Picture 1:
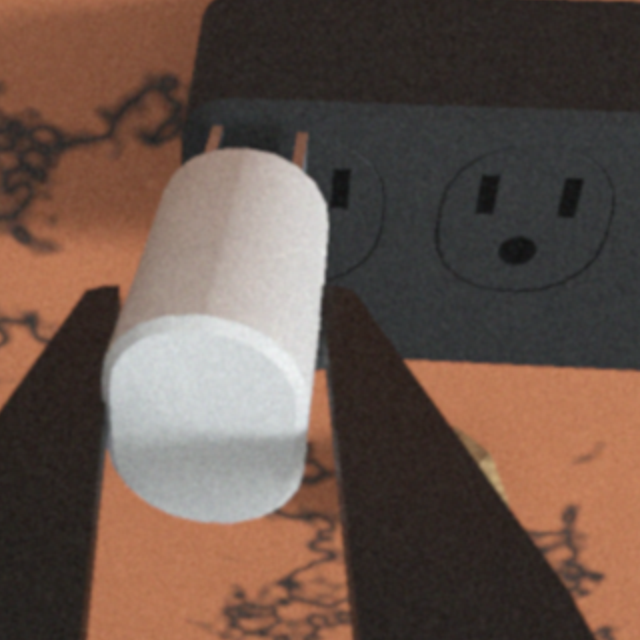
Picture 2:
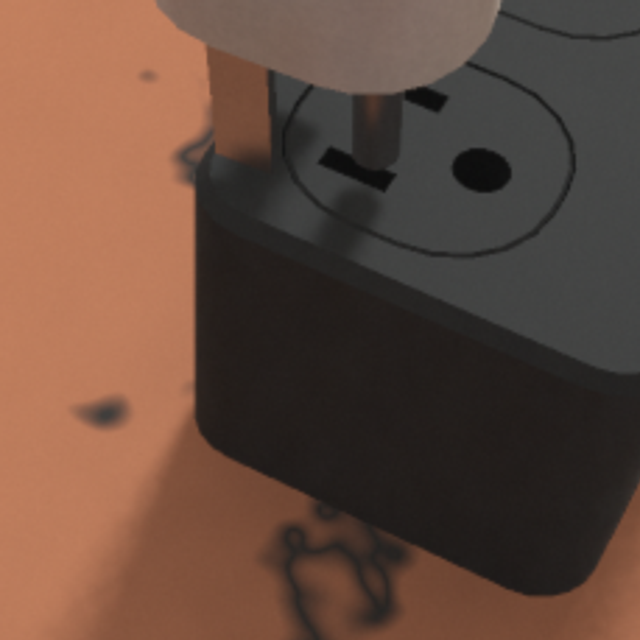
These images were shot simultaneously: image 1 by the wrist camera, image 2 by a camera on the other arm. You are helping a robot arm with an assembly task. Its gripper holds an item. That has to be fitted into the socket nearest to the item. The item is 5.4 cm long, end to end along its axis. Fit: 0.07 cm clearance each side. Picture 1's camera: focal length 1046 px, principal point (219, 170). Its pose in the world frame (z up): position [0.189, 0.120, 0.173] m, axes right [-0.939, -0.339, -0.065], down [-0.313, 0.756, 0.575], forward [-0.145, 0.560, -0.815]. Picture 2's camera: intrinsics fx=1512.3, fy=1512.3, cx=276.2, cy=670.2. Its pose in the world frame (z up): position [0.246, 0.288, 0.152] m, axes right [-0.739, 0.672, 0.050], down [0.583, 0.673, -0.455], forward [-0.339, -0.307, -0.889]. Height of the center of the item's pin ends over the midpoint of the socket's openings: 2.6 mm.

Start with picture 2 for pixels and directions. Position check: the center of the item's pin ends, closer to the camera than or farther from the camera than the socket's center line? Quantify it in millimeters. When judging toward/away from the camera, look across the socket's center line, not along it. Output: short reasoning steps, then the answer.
Picture 2: leading end at (322, 134), socket at (429, 148)
Picture 1: leading end at (259, 174), socket at (298, 213)
Let g be the gap along the axis, d the offset away from picture 2's camera, and s the offset to the right in picture 2
s ≈ -10.8 mm
In picture 2 it looks -0.4 mm out along the axis: 0.73 g + 0.68 d + 0.03 s = -0.4
In picture 1 it looks -6.1 mm across the axis (right is positive): 0.95 d + 0.31 s = -6.1
Solving: g = 2.6 mm, d = -2.9 mm
So: 2.9 mm closer
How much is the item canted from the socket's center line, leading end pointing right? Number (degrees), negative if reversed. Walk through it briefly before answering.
Leading end at (322, 134)
10 mm back along its center line: (322, 56)
If it were straight, that would be at (331, 52)
The difference has a component of 7.8 px left
At about 10.66 px/mm, that's 7.8 / 10.66 = 0.7 mm
Its rear end leans asin(0.7 / 10) = 4° that way, so its leading end points right
So: 4
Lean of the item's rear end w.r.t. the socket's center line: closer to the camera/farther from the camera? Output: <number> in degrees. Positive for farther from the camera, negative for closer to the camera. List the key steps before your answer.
Leading end at (322, 134)
10 mm back along its center line: (322, 56)
If it were straight, that would be at (331, 52)
The difference has a component of 4.7 px closer to the camera
At about 7.5 px/mm, that's 4.7 / 7.5 = 0.6 mm
Its rear end leans asin(0.6 / 10) = 3° that way, so its leading end points farther from the camera
So: -3
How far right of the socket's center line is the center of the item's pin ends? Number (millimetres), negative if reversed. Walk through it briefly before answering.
Leading end at (322, 134), socket at (429, 148)
Gap along the axis ≈ 2.6 mm
Pushed straight in, it lands at (320, 154)
Its miss has a component of 106.6 px left
Scale that way ≈ 9.84 px/mm
Offset = 106.6 / 9.84 = 10.8 mm
So: -10.8
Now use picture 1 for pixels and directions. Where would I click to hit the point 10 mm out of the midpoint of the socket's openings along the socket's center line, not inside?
(298, 253)
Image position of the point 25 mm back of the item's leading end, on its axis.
(237, 274)
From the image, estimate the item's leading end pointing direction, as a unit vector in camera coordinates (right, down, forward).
[0.15, -0.53, 0.83]
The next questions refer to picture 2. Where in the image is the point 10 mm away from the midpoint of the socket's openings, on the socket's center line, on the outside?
(444, 69)
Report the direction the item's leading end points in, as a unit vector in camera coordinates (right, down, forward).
[0.03, 0.41, 0.91]
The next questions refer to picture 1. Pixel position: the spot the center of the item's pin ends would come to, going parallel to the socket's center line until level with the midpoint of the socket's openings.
(259, 164)
